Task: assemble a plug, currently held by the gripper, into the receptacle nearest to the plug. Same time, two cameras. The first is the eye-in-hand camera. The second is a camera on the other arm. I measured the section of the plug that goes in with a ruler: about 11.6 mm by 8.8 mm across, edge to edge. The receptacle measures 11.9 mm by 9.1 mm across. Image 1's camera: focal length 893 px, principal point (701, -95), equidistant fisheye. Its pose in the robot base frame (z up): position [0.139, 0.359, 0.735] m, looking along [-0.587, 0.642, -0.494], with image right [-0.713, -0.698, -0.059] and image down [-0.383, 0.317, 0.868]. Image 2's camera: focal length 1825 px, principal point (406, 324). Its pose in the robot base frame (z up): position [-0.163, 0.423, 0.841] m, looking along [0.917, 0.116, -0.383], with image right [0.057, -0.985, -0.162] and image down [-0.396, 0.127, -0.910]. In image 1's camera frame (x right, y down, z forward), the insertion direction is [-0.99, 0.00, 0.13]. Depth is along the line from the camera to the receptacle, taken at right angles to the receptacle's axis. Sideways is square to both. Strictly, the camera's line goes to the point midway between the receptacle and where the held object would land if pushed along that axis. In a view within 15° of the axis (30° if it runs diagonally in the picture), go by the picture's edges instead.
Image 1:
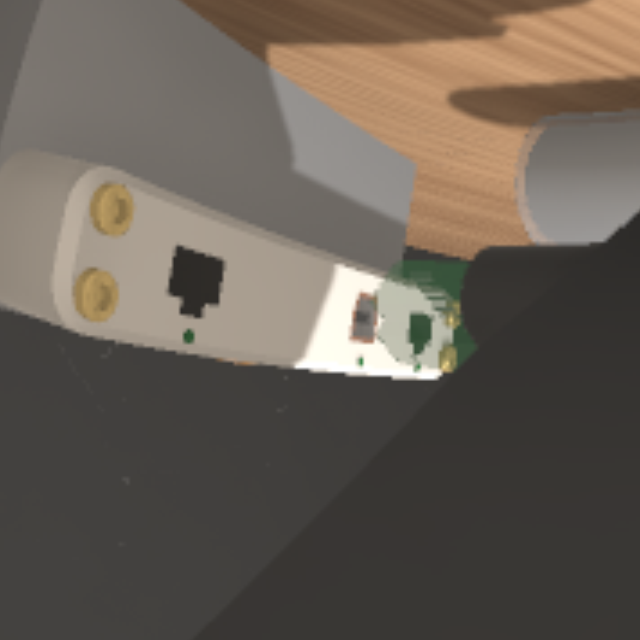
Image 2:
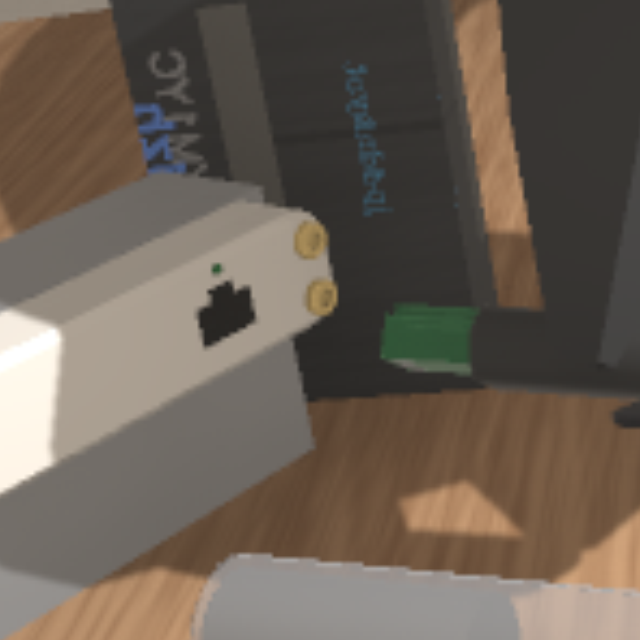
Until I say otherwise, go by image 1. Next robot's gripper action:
Tilt the plug's rear end 3.3° toward the bottom of the picture and 20.0° further from the camera, pivoting on its tip. Twist it 35.3° anticlockwise, as seen from its rear end. Move the plug 0.001 m toward the bottom of the picture and 0.004 m further from the camera. Then push it straight in.
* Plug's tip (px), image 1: (407, 314)
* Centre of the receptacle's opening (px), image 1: (197, 276)
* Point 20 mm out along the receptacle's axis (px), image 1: (318, 303)
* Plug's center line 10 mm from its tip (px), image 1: (472, 318)
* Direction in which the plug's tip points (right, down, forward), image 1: [-0.89, 0.22, 0.39]
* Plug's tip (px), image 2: (396, 342)
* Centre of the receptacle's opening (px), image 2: (226, 316)
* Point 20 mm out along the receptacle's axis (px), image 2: (311, 335)
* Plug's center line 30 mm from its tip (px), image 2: (584, 354)
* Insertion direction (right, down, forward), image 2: [-0.73, -0.15, 0.67]
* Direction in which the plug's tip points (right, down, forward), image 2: [-0.92, -0.05, 0.39]
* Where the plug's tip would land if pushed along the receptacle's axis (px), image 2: (245, 309)
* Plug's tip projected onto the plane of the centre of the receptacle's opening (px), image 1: (180, 268)
